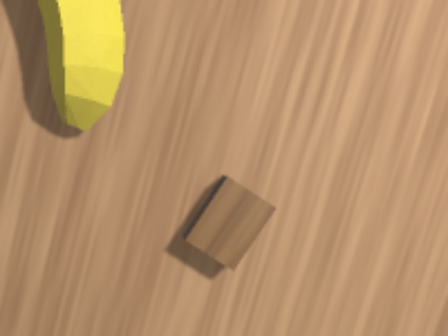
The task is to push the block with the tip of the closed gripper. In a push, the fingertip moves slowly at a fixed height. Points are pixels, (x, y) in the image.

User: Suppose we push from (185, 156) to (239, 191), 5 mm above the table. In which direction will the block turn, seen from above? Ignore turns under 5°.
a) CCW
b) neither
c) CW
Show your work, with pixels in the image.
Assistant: In the image, it goes mostly right.
The center of mass is at (228, 222).
The push's line passes above the center of mass.
Pushing right, above the center of mass, turns it clockwise.
Answer: c
